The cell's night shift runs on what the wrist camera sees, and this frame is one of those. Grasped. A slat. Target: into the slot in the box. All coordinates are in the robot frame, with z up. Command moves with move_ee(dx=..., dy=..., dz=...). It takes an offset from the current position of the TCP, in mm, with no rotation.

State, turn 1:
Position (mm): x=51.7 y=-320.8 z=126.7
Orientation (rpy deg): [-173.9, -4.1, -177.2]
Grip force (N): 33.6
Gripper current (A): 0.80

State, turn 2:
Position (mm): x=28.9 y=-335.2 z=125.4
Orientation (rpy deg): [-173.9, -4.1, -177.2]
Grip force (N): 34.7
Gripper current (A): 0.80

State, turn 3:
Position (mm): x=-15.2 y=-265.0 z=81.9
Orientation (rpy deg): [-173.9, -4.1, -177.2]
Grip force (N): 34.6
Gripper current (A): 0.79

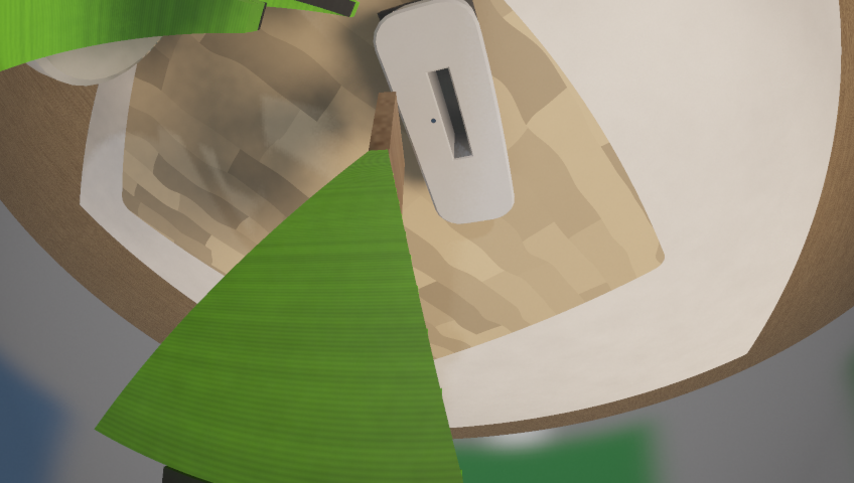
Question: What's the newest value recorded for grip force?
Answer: 34.6 N
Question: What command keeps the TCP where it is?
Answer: move_ee(dx=0.0, dy=0.0, dz=0.0)
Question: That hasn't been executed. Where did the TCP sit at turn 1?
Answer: x=51.7 y=-320.8 z=126.7
